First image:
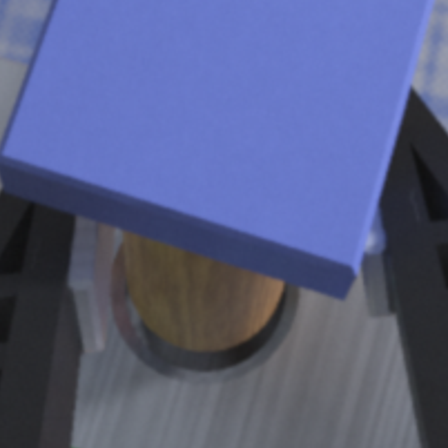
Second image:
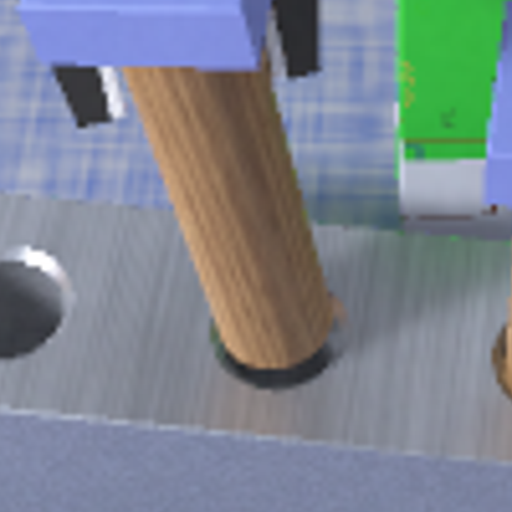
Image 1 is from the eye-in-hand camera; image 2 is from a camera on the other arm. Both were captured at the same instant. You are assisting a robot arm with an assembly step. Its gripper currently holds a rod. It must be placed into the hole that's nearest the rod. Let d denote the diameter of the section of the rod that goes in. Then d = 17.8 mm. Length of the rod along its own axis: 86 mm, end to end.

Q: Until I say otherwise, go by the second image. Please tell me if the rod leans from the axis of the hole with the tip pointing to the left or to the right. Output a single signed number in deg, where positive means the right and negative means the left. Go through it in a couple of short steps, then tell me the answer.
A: Tip at [276, 320]
50 mm back along its center line: [211, 117]
If it were straight, that would be at [252, 108]
The difference has a component of 41.0 px to the left
At about 7.6 px/mm, that's 41.0 / 7.6 = 5.4 mm
Its back end leans asin(5.4 / 50) = 6° that way, so its tip points to the right
Answer: 6
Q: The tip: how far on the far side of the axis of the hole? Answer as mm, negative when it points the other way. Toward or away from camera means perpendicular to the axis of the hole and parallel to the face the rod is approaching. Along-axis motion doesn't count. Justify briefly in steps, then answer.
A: Tip at [276, 320], hole at [280, 331]
Gap along the axis ≈ 4.6 mm
Pushed straight in, it lands at [277, 336]
Its miss has a component of 4.7 px nearer to the camera
Scale that way ≈ 5.29 px/mm
Offset = 4.7 / 5.29 = 0.9 mm
Answer: -0.9
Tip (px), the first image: [204, 271]
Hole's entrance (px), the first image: [204, 286]
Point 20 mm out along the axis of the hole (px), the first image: [187, 253]
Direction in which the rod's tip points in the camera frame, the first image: [0.00, 0.38, 0.93]
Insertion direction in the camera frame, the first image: [0.11, 0.37, 0.92]
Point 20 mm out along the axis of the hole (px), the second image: [271, 256]
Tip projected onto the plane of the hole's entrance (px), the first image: [208, 278]
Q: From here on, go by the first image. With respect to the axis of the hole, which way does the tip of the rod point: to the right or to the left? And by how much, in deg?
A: Left, 6 deg
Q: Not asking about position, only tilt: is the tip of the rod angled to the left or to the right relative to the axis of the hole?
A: Left
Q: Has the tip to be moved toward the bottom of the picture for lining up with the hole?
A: Yes
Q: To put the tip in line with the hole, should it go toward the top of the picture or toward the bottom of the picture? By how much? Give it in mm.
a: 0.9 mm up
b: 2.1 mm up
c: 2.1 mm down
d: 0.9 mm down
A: d
